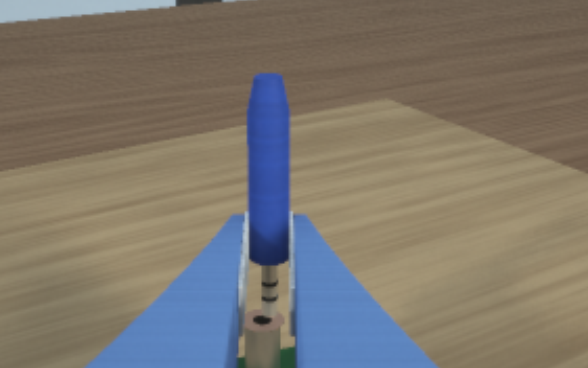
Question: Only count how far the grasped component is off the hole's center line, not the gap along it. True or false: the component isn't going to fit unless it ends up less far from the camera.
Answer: False

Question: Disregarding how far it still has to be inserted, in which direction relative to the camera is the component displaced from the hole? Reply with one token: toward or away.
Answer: toward

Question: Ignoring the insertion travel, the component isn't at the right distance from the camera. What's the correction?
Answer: Move it farther from the camera.

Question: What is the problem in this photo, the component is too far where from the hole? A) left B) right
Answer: B

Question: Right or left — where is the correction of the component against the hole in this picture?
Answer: Left

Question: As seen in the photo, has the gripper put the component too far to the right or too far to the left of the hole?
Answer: It has put it too far to the right.
